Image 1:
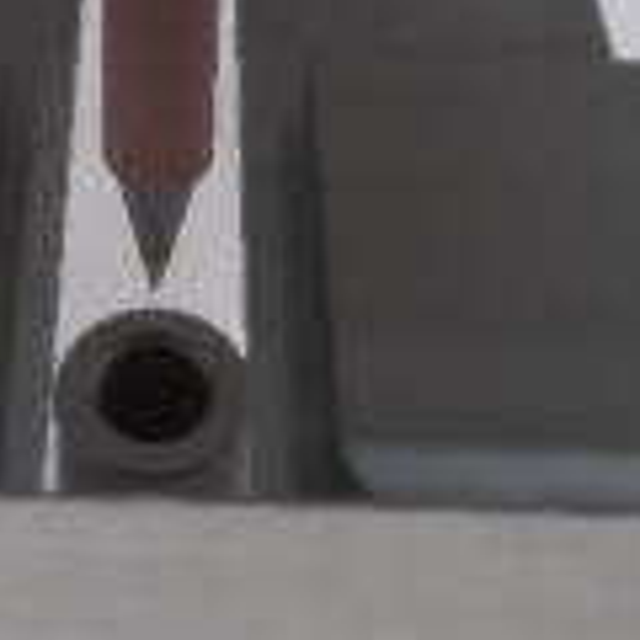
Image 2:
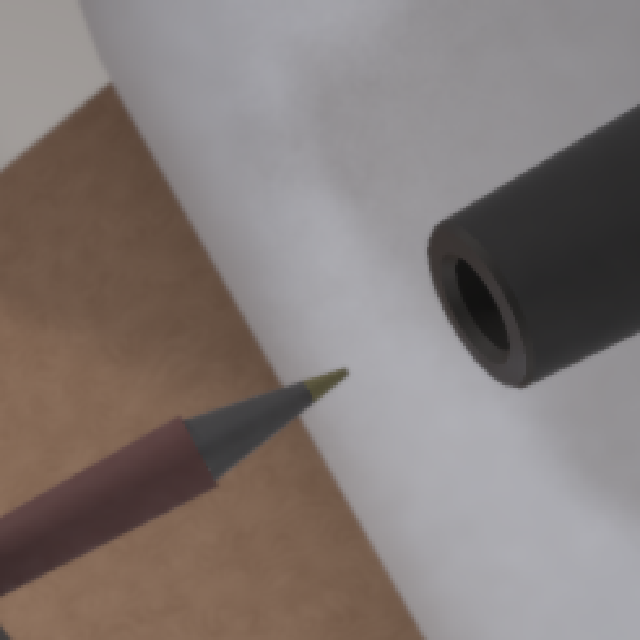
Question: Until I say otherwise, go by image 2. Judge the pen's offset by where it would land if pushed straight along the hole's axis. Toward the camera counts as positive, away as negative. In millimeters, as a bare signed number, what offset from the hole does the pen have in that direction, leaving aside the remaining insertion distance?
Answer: -0.9
